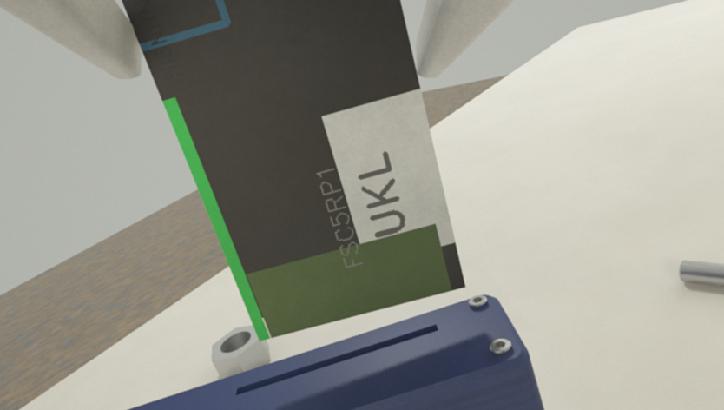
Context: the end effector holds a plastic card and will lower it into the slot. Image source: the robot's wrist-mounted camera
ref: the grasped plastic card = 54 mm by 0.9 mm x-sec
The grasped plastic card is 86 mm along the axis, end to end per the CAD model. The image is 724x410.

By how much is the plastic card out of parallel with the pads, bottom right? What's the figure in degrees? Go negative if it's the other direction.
15
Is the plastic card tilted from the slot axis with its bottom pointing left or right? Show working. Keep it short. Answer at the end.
Bottom at (361, 314)
50 mm back along its center line: (301, 124)
If it were straight, that would be at (287, 128)
The difference has a component of 15.2 px right
At about 4.55 px/mm, that's 15.2 / 4.55 = 3.3 mm
Its back end leans asin(3.3 / 50) = 4° that way, so its bottom points left
Final answer: left
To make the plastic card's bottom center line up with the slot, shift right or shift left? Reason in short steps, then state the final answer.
Bottom at (361, 314), slot at (335, 360)
Gap along the axis ≈ 10.8 mm
Pushed straight in, it lands at (375, 347)
Its miss has a component of 41.4 px right
Scale that way ≈ 3.86 px/mm
Offset = 41.4 / 3.86 = 10.7 mm
Final answer: left
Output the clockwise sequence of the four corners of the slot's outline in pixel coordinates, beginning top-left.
(237, 388), (436, 324), (438, 330), (235, 395)
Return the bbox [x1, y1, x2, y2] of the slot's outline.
[235, 324, 438, 395]
